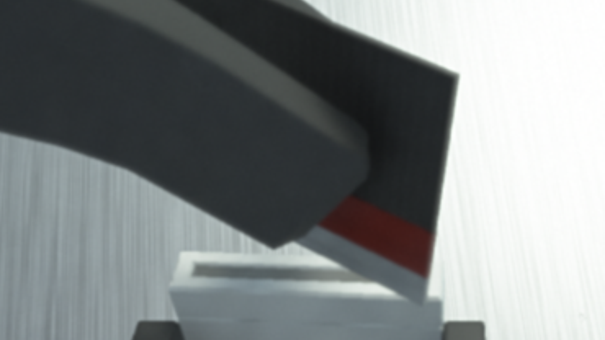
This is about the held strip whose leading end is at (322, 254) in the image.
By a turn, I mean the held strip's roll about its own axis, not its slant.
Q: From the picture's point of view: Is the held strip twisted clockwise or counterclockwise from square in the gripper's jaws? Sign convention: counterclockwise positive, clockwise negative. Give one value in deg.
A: -32
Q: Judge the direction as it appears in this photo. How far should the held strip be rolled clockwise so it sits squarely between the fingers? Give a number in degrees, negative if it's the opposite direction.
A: -32
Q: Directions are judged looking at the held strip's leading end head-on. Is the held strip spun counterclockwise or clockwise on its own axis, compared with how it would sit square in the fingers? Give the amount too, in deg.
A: counterclockwise, 32 degrees
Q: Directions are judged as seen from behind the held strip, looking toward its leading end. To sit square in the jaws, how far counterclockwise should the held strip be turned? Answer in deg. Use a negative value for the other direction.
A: +32
